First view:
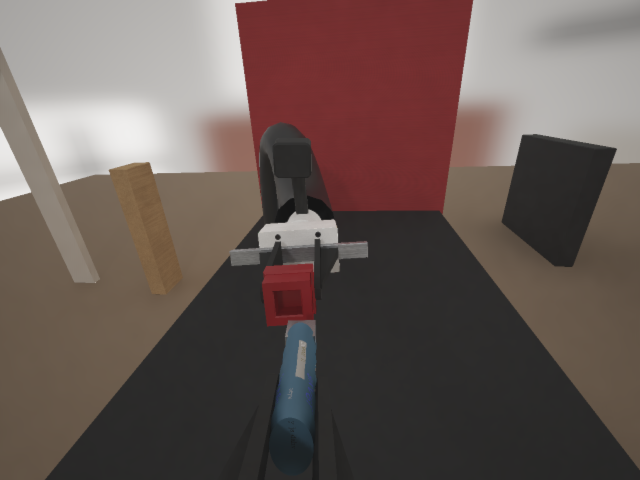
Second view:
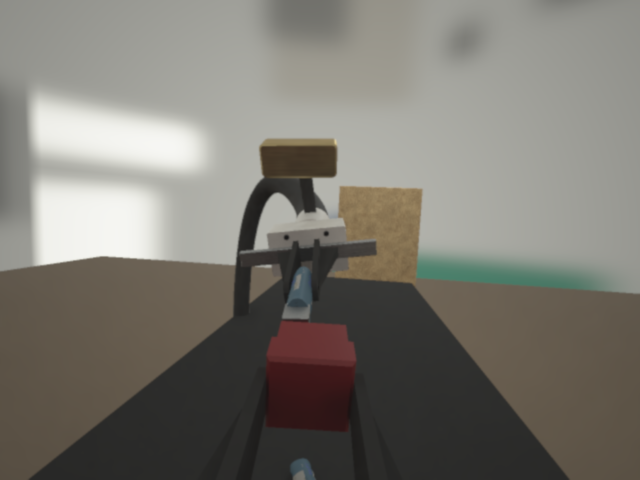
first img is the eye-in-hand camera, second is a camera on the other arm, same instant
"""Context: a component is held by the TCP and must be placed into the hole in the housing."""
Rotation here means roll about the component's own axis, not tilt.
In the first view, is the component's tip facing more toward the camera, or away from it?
away
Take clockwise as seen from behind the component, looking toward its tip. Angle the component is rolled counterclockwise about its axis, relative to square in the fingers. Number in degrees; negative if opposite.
7
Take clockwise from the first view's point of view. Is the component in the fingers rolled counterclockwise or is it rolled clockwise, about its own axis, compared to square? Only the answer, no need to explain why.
counterclockwise
